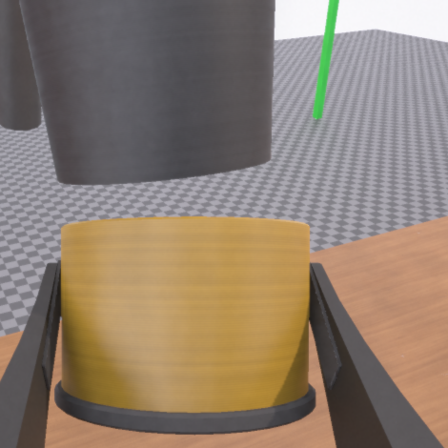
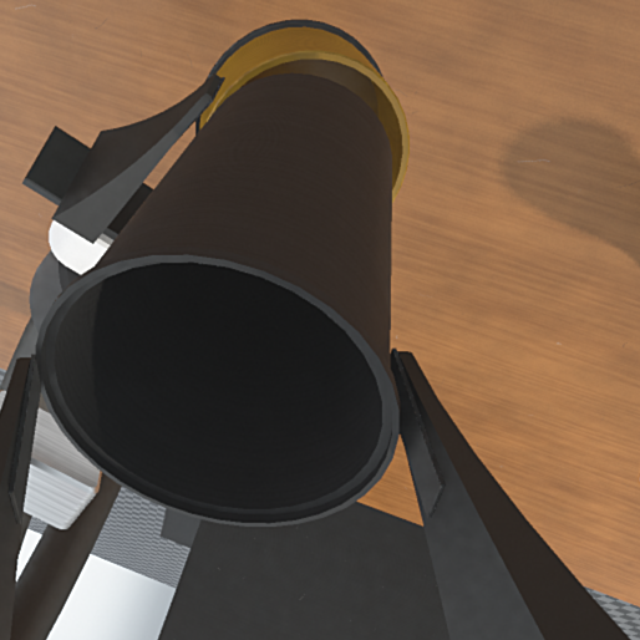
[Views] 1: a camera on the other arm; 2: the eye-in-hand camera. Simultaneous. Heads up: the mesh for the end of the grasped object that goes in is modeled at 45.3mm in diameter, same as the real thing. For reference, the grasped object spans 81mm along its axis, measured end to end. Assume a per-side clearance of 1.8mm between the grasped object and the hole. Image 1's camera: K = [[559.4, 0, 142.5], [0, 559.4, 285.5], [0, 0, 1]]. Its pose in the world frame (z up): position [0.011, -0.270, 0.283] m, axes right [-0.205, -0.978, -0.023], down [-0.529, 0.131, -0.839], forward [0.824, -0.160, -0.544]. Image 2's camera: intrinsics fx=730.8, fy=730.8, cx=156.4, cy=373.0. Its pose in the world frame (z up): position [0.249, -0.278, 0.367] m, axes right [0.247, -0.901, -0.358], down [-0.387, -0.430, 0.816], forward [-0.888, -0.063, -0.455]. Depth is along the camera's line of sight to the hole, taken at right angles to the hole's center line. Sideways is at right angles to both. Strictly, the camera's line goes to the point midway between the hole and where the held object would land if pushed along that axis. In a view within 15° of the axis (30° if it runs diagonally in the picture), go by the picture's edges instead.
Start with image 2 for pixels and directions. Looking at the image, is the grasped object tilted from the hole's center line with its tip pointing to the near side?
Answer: Yes
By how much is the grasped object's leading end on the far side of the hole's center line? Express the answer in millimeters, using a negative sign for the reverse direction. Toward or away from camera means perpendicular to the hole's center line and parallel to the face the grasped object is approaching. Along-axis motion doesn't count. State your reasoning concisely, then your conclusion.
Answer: Image 2: tip at [291, 170], hole at [302, 162]
Image 1: tip at [163, 168], hole at [183, 227]
Let g be the gap along the axis, d the offset away from image 2's camera, and s the offset to the right in image 2
s ≈ -2.8 mm
In image 2 it looks 0.8 mm out along the axis: 0.32 g + 0.95 d + 0.02 s = 0.8
In image 1 it looks 12.8 mm out along the axis: 1.0 g + 0.04 d - 0.06 s = 12.8
Solving: g = 12.8 mm, d = -3.4 mm
Final answer: -3.4
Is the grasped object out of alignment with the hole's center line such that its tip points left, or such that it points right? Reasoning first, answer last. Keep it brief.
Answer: Tip at [291, 170]
50 mm back along its center line: [247, 295]
If it were straight, that would be at [315, 261]
The difference has a component of 76.5 px left
At about 5.55 px/mm, that's 76.5 / 5.55 = 13.8 mm
Its rear end leans asin(13.8 / 50) = 16° that way, so its tip points right
Final answer: Right
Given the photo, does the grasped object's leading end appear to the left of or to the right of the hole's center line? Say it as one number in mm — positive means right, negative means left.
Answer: -2.8
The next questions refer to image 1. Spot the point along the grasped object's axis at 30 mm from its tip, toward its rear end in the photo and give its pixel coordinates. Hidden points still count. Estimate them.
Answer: [148, 15]
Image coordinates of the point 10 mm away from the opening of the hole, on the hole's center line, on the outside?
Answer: [183, 181]
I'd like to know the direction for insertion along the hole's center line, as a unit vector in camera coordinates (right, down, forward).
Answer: [0.00, 1.00, 0.03]
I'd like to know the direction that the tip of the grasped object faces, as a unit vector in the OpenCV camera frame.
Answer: [0.10, 0.95, 0.29]
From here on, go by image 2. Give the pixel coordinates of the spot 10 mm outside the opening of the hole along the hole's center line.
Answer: [306, 176]
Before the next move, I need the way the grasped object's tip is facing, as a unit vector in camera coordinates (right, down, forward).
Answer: [0.30, -0.66, 0.69]
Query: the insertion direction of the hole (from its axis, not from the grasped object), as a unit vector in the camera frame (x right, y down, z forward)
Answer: [0.07, -0.56, 0.83]
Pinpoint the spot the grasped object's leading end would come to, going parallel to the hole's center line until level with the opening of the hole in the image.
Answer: [287, 153]
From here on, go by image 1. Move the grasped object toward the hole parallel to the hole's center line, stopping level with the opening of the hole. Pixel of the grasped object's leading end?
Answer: [162, 227]
